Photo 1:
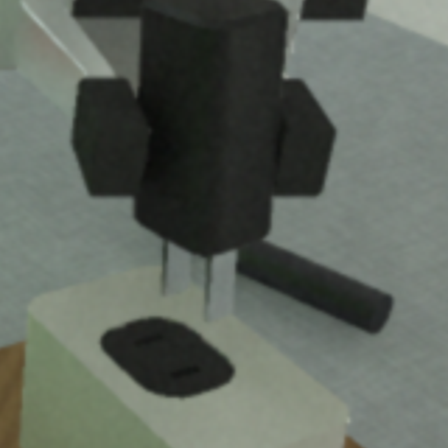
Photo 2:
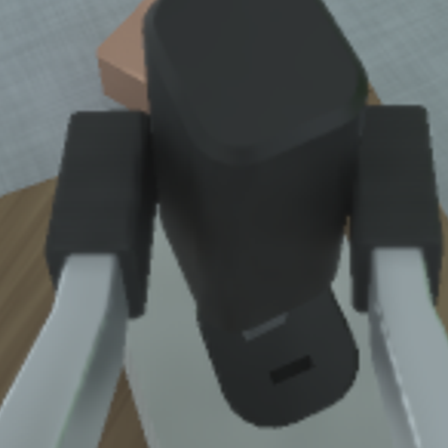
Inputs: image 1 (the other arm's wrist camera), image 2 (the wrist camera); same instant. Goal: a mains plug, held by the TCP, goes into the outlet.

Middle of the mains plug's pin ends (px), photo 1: [195, 305]
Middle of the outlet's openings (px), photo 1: [166, 355]
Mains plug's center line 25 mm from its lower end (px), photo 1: [202, 192]
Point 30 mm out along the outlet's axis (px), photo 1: [181, 229]
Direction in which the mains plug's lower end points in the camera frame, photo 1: [0.02, 0.91, 0.40]
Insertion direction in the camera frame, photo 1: [-0.02, 0.88, 0.47]
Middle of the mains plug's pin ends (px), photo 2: [245, 289]
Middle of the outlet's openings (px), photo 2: [276, 331]
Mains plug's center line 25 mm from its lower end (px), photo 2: [248, 211]
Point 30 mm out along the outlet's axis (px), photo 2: [276, 231]
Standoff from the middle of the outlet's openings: 12.5 mm
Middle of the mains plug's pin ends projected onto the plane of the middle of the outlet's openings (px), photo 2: [247, 328]
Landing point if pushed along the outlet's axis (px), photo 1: [189, 356]
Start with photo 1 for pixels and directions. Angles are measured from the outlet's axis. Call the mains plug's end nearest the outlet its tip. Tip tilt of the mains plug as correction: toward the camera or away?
As correction, the tip should be tilted 4° away from the camera.
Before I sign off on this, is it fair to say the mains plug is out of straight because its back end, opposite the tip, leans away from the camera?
Yes
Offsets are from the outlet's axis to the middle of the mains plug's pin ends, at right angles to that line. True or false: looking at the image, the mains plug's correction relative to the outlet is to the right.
False
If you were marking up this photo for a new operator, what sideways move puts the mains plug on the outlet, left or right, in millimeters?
Left, 4.5 mm
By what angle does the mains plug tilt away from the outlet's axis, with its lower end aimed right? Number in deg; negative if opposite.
+3
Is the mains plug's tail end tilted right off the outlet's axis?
No
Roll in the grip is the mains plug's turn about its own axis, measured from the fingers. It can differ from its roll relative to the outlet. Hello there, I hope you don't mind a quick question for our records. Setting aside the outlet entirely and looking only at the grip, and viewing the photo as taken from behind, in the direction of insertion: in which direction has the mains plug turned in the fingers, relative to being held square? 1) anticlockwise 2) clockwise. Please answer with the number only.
1
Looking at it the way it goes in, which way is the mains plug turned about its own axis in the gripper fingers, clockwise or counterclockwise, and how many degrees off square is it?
26° counterclockwise
